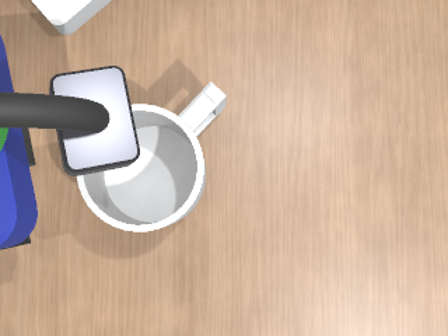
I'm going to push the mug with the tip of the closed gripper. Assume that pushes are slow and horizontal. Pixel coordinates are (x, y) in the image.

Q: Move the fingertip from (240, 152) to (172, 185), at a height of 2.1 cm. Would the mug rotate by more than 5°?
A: Yes

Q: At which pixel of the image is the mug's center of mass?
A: (155, 163)

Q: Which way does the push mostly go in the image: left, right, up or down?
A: left
